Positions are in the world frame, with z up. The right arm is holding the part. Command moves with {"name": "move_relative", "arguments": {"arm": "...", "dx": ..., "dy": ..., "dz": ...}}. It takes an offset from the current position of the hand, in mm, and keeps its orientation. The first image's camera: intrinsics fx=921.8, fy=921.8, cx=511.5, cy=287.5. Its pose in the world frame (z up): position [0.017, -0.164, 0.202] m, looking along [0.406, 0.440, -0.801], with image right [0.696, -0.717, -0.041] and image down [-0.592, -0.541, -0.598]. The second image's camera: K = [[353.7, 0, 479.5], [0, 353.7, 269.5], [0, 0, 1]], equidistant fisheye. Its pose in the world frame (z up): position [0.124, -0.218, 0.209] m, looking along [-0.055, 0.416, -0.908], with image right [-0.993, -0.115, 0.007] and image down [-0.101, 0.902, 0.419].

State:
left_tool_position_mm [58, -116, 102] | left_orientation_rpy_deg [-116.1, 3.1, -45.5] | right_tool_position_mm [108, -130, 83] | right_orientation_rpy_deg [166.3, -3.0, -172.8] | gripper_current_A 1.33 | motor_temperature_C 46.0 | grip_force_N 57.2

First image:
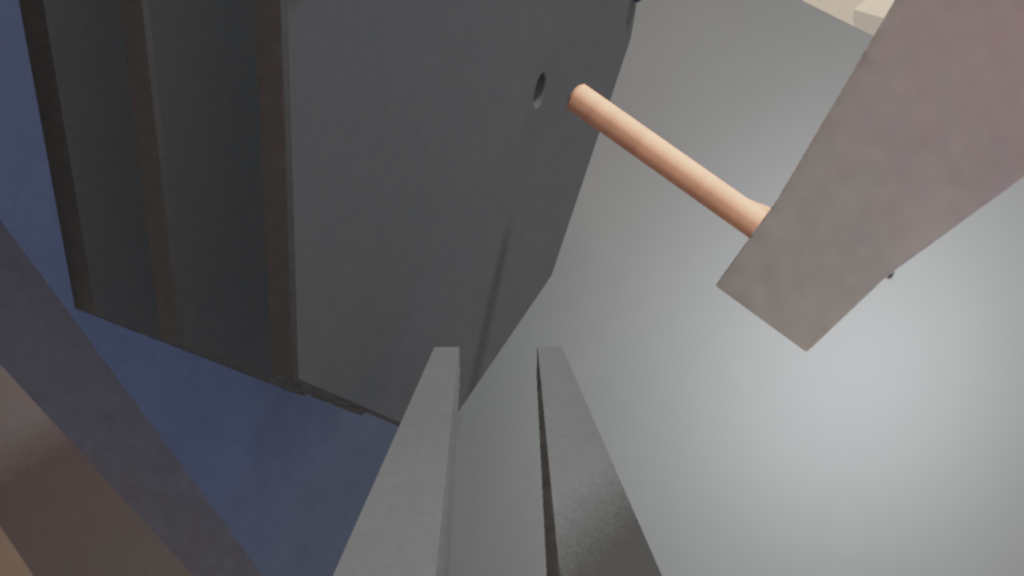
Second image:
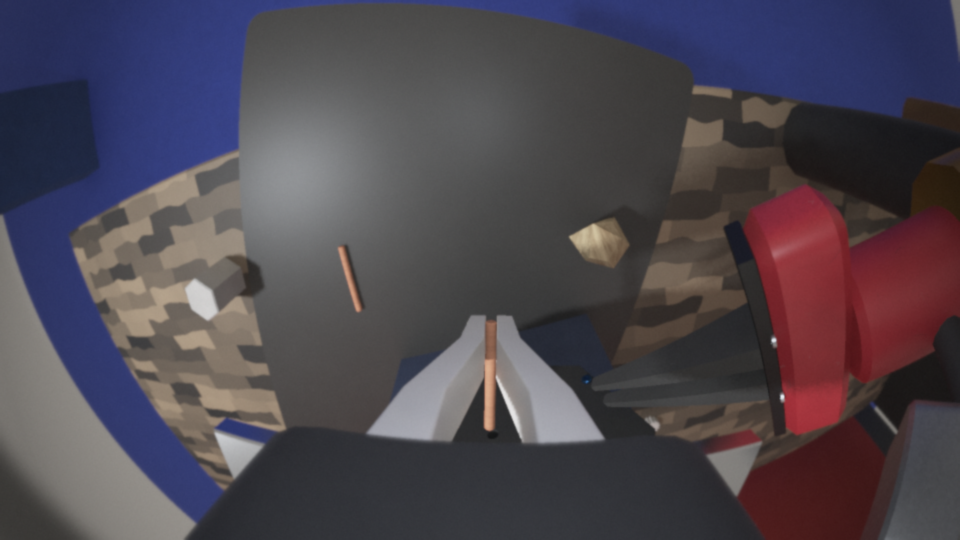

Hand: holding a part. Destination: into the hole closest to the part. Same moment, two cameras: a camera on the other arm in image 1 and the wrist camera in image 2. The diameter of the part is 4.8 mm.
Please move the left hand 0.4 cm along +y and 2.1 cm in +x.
{"name": "move_relative", "arguments": {"arm": "left", "dx": 21, "dy": 4, "dz": 0}}
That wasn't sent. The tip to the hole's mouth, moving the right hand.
{"name": "move_relative", "arguments": {"arm": "right", "dx": -2, "dy": 5, "dz": -1}}
